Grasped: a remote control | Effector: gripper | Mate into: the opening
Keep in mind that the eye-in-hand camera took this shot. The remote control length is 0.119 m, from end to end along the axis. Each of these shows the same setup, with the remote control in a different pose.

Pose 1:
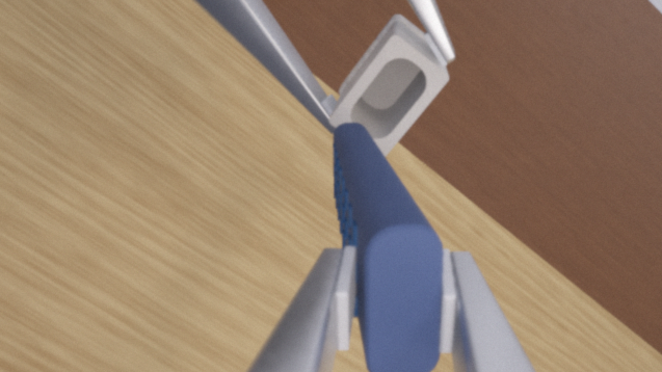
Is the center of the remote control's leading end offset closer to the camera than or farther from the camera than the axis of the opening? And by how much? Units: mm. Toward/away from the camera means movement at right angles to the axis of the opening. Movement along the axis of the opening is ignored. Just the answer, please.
27.9 mm farther
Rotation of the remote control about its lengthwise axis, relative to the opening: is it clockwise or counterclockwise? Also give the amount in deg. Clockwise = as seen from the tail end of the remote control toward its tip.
36° counterclockwise
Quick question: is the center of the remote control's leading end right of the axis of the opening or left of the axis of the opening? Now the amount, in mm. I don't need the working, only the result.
10.1 mm left
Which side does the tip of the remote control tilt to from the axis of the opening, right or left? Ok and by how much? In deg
9° left
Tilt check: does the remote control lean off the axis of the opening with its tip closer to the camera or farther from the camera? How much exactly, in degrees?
12° farther
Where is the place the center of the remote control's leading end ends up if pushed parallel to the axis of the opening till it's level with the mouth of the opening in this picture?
(351, 155)
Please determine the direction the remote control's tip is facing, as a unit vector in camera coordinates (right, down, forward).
[-0.19, -0.18, 0.97]

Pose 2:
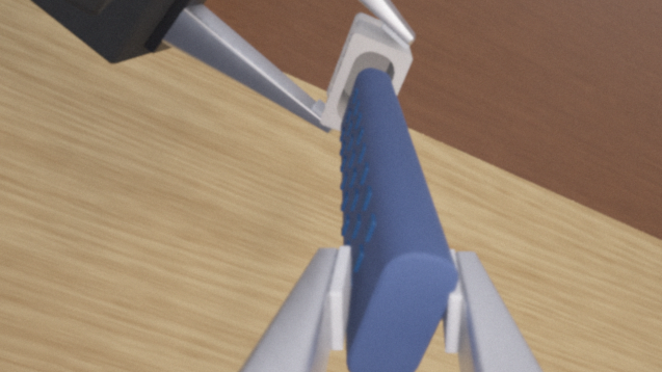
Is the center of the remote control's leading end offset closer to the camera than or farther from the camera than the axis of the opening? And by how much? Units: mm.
2.2 mm closer
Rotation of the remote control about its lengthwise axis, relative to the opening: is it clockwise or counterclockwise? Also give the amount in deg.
3° counterclockwise
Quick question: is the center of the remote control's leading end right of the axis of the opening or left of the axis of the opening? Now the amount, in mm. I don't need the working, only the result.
0.7 mm right
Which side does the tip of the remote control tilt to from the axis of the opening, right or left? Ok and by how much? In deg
5° left
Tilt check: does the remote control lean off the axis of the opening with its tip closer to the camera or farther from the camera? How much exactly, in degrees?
1° closer
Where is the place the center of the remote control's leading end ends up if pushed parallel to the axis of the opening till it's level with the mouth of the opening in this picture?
(367, 86)
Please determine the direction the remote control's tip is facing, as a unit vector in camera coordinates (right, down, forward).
[-0.13, -0.40, 0.91]

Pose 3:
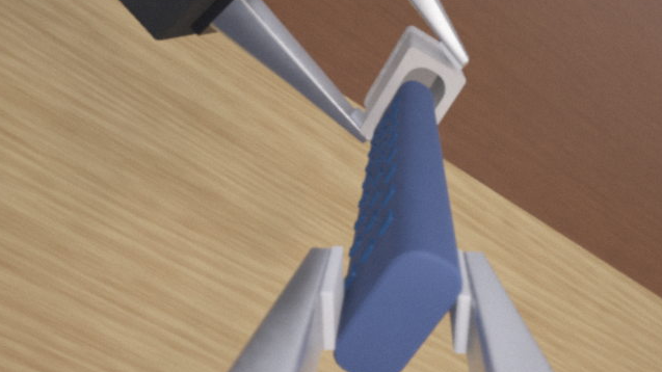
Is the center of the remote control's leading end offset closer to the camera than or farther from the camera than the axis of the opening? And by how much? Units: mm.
1.1 mm closer
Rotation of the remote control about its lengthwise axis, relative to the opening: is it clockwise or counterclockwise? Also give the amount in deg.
1° counterclockwise
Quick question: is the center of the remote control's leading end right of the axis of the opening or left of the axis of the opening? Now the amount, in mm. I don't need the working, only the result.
4.1 mm left
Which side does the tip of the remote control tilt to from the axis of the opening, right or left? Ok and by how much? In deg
0°
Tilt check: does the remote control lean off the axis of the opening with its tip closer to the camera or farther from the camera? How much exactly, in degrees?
1° closer
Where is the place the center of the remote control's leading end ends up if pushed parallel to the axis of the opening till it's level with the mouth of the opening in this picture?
(402, 104)
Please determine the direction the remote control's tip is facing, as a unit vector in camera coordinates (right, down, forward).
[0.01, -0.36, 0.93]

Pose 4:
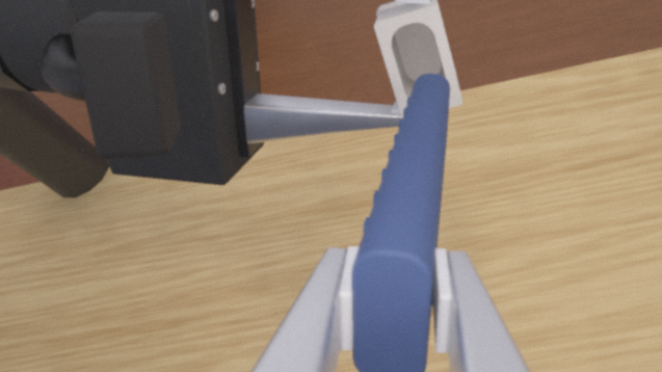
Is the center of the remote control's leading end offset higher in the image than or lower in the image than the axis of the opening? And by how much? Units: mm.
14.1 mm lower
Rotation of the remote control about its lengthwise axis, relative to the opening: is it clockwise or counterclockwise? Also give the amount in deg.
18° clockwise
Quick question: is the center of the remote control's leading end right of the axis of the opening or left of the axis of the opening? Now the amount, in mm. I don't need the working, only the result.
4.2 mm right
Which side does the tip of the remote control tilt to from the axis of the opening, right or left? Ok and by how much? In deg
6° right
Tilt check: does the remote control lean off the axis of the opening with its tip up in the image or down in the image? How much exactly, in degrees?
2° up
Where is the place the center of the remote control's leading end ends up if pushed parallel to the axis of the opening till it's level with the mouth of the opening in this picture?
(428, 95)
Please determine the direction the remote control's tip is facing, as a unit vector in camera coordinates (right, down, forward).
[0.11, -0.37, 0.92]

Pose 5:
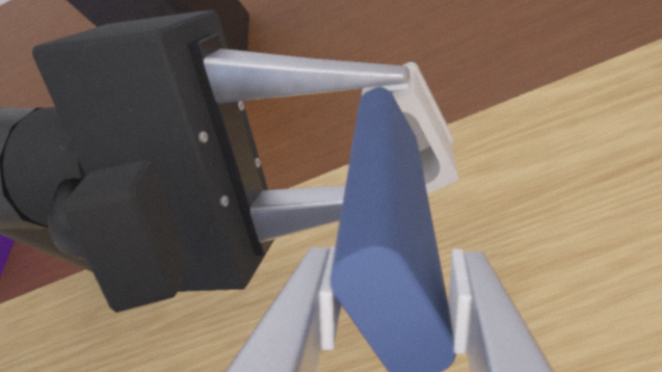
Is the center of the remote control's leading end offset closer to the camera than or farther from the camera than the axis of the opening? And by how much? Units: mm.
15.5 mm closer
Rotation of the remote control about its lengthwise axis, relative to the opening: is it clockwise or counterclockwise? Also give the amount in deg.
1° counterclockwise
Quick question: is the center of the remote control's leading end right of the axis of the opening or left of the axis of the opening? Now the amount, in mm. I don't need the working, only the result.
9.0 mm left
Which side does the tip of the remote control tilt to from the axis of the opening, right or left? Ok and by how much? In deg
3° left
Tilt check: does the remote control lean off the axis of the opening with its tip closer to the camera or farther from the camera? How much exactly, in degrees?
1° farther
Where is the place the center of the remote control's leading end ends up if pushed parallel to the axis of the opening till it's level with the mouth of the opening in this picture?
(389, 116)
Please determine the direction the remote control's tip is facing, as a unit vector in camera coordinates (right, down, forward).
[-0.04, -0.33, 0.94]

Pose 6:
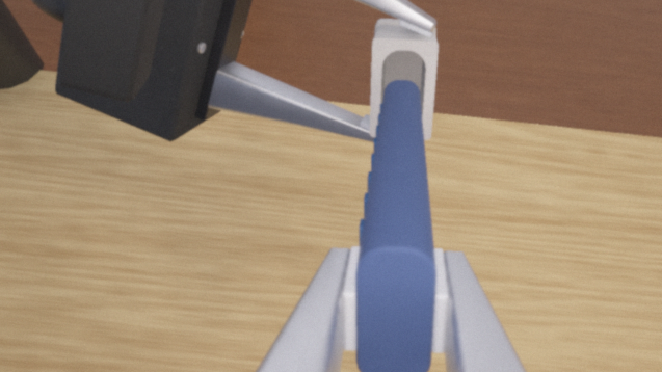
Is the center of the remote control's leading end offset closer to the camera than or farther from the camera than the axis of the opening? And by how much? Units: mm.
5.1 mm farther
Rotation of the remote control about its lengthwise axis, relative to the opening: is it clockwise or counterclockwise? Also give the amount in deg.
1° counterclockwise
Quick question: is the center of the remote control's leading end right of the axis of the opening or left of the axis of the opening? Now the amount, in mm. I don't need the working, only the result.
0.3 mm left
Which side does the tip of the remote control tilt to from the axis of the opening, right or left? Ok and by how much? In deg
0°
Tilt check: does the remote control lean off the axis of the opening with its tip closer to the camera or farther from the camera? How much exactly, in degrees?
0°
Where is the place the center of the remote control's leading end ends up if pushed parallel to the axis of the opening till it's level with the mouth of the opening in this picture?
(401, 101)
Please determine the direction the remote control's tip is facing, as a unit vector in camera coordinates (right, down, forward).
[0.00, -0.35, 0.94]

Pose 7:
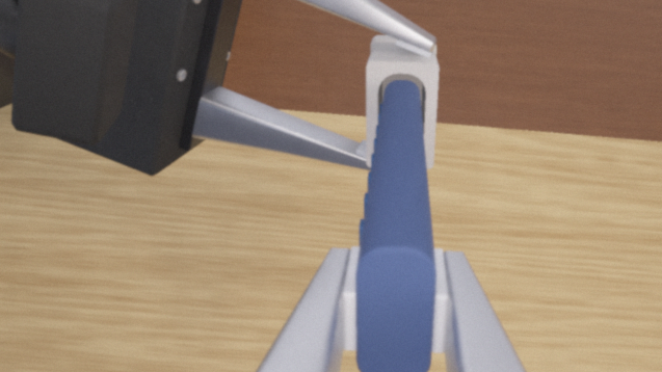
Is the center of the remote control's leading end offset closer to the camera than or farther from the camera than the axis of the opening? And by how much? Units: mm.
0.0 mm
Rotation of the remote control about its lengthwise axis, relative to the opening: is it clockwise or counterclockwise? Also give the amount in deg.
0°
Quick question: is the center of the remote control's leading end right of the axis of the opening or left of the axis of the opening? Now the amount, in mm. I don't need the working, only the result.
0.0 mm
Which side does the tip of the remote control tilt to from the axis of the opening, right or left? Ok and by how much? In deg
0°
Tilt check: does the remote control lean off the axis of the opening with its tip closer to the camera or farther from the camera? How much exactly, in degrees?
0°
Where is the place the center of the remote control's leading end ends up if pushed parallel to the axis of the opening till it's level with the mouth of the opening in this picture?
(401, 117)
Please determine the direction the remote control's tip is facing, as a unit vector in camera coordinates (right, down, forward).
[0.00, -0.35, 0.94]

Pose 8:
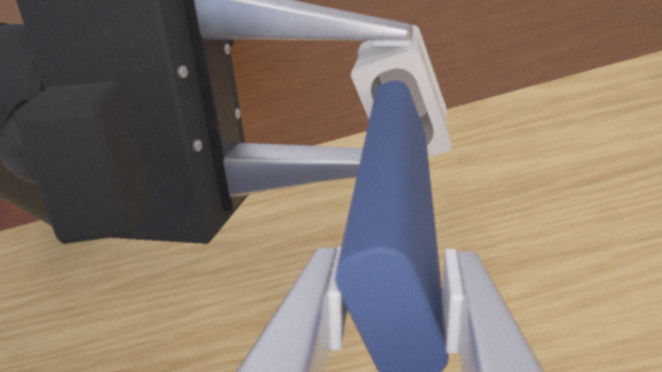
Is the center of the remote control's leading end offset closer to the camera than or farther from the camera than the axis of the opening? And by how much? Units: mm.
2.1 mm farther
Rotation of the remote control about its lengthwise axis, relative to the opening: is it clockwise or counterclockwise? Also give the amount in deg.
0°
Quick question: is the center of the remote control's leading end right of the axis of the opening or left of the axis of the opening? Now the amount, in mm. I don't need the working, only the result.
0.7 mm left
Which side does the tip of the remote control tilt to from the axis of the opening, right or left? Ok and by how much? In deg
0°
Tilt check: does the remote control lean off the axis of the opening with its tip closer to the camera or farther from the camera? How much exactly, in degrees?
0°
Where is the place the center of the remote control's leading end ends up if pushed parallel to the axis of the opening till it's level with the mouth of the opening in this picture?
(400, 116)
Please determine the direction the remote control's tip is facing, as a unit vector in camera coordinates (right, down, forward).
[0.00, -0.35, 0.94]
